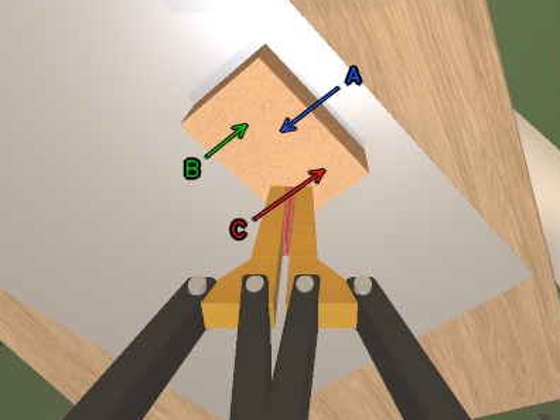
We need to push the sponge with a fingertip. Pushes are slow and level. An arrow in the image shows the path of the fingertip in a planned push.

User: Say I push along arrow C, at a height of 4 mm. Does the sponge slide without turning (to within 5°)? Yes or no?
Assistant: No

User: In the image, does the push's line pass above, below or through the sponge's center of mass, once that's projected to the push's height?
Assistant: Below it

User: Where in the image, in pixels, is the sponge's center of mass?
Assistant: (279, 138)

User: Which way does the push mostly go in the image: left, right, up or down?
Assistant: right

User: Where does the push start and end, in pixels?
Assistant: From (254, 219) to (322, 170)
